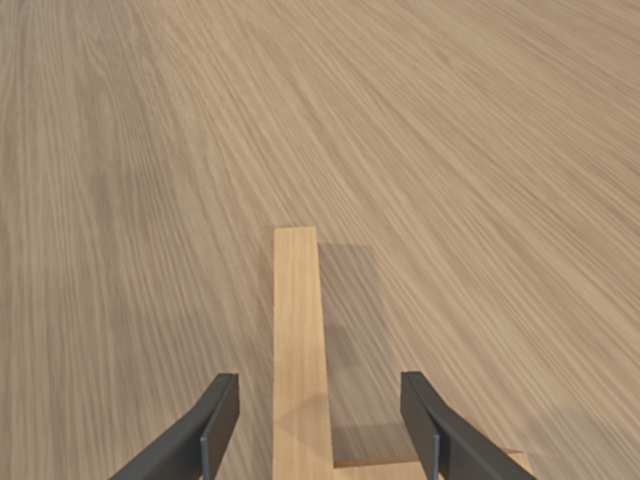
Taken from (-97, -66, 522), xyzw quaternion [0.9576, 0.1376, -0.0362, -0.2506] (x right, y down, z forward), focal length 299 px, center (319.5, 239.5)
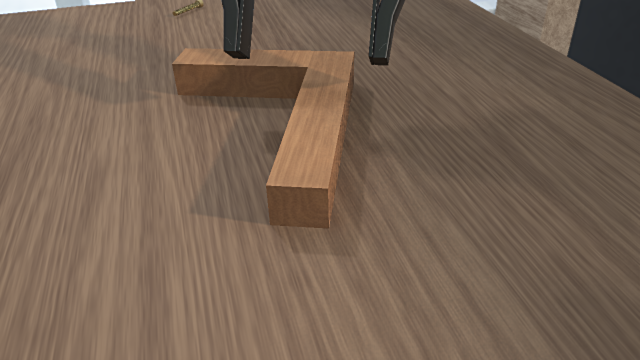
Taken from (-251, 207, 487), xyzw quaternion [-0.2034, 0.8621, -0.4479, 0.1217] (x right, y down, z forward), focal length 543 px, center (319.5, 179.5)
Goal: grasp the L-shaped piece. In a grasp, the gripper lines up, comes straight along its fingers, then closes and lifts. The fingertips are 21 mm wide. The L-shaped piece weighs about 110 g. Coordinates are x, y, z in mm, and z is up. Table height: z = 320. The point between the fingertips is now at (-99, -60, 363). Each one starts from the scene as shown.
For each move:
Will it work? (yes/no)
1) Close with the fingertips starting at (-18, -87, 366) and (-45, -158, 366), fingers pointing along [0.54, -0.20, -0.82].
no
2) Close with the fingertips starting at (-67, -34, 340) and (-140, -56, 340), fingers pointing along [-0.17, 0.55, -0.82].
yes
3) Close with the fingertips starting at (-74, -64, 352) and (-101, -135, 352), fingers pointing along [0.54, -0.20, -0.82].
no
